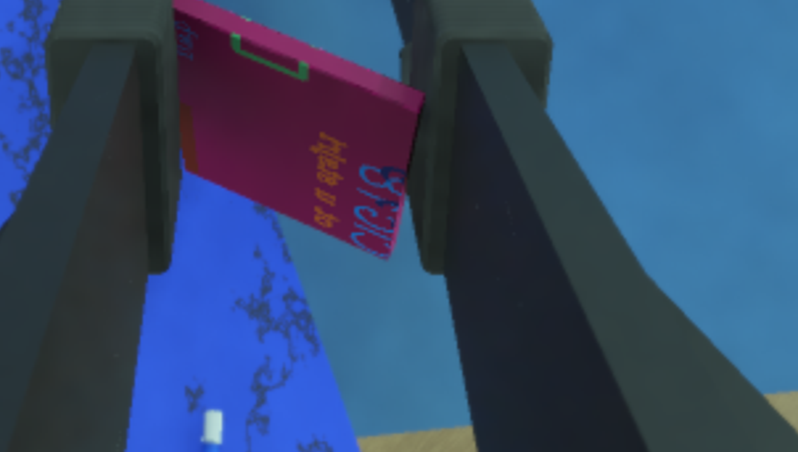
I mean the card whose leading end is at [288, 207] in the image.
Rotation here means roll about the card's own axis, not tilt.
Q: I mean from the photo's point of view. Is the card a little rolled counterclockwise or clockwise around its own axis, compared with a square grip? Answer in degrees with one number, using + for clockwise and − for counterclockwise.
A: 26.2
